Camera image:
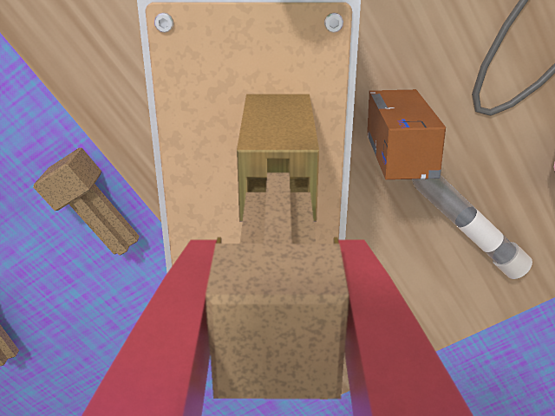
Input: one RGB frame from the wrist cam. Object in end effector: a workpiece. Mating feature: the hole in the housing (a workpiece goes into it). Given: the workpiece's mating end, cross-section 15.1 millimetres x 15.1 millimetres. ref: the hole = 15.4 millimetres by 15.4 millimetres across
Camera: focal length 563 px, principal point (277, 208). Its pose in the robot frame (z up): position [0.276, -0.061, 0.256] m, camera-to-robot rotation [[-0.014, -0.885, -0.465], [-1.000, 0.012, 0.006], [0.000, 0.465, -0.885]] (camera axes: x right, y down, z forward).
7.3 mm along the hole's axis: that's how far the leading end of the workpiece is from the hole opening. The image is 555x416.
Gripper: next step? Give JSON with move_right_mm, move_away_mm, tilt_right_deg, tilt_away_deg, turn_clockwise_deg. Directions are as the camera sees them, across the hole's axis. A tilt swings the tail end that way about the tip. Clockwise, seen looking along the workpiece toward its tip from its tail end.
{"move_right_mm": -0.1, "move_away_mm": 0.1, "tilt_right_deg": 0, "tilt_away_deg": 0, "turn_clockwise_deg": 0}

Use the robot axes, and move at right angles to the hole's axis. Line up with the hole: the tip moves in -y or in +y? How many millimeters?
+y, 0.1 mm

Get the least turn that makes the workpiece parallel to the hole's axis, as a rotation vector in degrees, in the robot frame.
[0, 0, 0]

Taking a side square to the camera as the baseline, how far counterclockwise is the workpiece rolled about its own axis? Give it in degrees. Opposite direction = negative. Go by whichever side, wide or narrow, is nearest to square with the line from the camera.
0

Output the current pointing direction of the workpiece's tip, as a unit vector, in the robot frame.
[0.00, 0.00, -1.00]

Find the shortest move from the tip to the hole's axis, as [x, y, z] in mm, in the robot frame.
[-0.1, 0.1, 0.0]
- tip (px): (278, 200)
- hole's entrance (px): (277, 187)
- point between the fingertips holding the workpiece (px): (277, 260)
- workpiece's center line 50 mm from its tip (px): (277, 342)
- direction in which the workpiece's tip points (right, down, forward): [0.00, -0.46, 0.89]
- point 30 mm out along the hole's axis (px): (278, 251)
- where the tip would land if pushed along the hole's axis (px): (278, 187)
